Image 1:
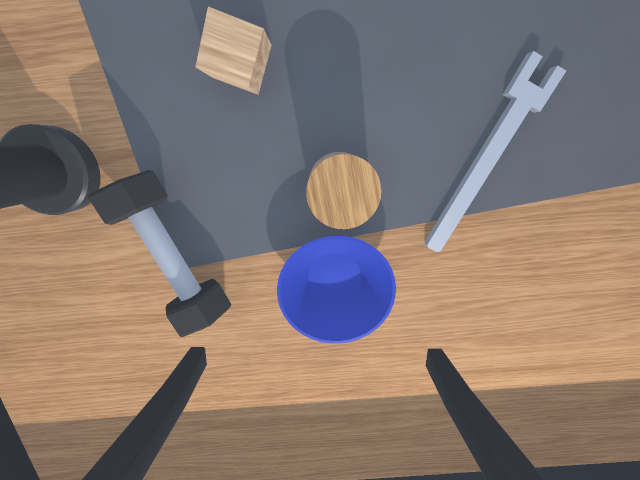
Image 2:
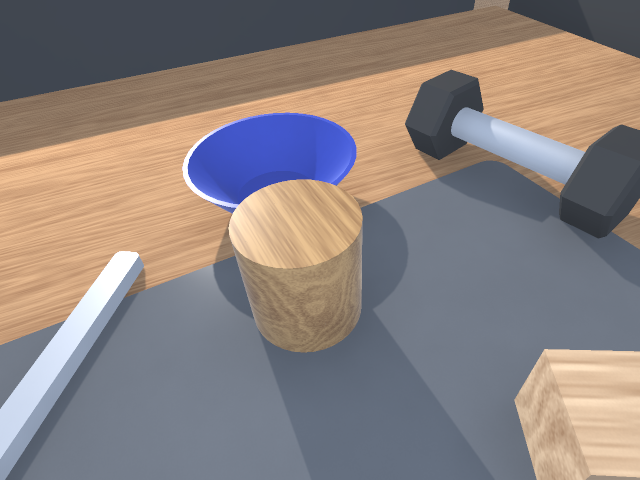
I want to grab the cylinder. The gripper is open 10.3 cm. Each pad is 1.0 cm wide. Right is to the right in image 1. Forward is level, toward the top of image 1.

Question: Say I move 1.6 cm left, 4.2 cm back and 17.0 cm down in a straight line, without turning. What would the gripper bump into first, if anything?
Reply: Nothing
